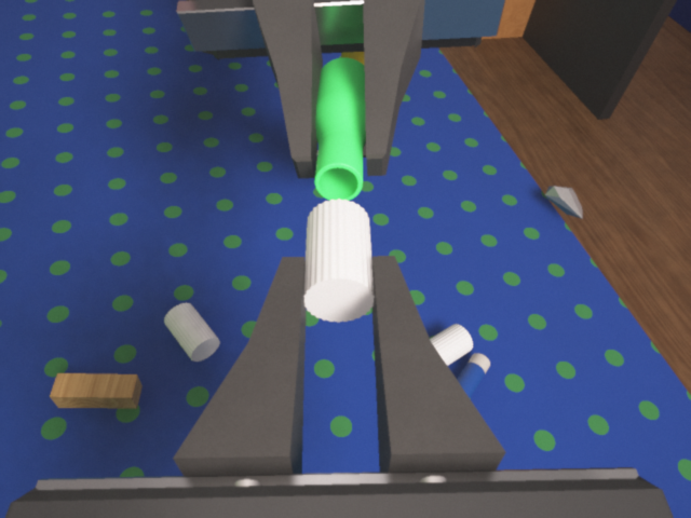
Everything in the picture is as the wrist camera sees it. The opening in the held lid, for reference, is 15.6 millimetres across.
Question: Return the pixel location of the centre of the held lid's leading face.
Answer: [338, 222]
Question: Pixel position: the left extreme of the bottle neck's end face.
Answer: [314, 182]
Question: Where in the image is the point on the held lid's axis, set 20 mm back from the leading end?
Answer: [338, 270]
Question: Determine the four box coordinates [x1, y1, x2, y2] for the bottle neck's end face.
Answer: [314, 163, 362, 202]
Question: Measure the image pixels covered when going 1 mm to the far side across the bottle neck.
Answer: 2.6
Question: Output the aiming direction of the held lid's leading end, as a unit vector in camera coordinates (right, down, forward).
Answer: [-0.02, -0.75, 0.66]
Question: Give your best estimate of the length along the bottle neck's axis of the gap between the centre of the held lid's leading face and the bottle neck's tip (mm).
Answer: 9.3
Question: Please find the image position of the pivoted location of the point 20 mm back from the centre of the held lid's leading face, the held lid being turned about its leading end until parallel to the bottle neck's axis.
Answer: [335, 268]
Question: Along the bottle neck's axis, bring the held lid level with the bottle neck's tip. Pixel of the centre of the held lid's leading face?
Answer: [339, 204]
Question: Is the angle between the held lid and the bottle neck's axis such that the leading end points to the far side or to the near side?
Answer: near side
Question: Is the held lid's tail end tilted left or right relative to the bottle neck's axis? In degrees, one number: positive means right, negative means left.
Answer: 3
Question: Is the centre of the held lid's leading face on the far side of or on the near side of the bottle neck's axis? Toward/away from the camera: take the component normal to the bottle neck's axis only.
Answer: far side
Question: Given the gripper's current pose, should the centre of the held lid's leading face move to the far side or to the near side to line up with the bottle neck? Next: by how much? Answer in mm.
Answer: 8.2 mm to the near side
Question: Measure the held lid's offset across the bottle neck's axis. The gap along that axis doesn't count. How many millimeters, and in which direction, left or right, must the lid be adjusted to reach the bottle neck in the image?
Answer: 0.7 mm, left
